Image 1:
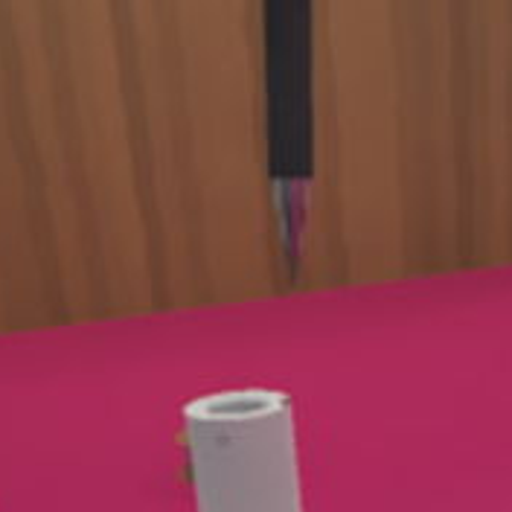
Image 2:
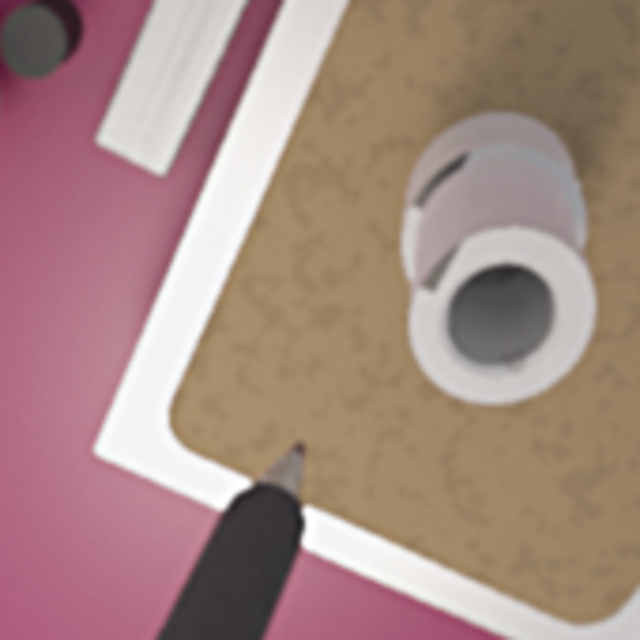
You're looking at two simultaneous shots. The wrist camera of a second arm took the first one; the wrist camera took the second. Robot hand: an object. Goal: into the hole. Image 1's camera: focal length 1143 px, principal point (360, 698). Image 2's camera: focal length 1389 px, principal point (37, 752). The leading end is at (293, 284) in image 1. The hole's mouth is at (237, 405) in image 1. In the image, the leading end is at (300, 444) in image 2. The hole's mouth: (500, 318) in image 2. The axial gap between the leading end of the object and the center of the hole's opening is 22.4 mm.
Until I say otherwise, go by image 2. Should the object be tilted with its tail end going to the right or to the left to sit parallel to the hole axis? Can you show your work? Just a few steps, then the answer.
Leading end at (300, 444)
30 mm back along its center line: (253, 547)
If it were straight, that would be at (280, 543)
The difference has a component of 27.0 px to the left
At about 8.39 px/mm, that's 27.0 / 8.39 = 3.2 mm
Its tail end leans asin(3.2 / 30) = 6° that way, so its leading end points to the right
Answer: right

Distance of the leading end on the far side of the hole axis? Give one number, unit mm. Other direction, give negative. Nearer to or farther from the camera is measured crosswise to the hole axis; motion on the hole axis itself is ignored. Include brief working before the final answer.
Image 2: leading end at (300, 444), hole at (500, 318)
Image 1: leading end at (293, 284), hole at (237, 405)
Let g be the gap along the axis, d the offset away from image 2's camera, and s the offset to the right in image 2
s ≈ -25.8 mm
In image 2 it looks 11.5 mm out along the axis: 0.31 g + 0.93 d + 0.18 s = 11.5
In image 1 it looks 26.9 mm out along the axis: 0.97 g + 0.21 d - 0.12 s = 26.9
Solving: g = 22.4 mm, d = 9.9 mm
Answer: 9.9
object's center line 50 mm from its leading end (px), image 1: (288, 50)
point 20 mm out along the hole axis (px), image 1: (226, 317)
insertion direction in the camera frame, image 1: [0.07, 0.87, 0.48]
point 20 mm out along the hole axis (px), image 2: (505, 368)
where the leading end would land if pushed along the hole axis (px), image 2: (312, 385)
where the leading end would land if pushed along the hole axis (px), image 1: (302, 377)

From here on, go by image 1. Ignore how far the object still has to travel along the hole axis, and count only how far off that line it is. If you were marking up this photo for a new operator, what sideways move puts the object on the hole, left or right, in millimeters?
Left, 16.6 mm

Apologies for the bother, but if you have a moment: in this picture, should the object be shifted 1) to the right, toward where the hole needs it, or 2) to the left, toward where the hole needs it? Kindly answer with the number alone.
2
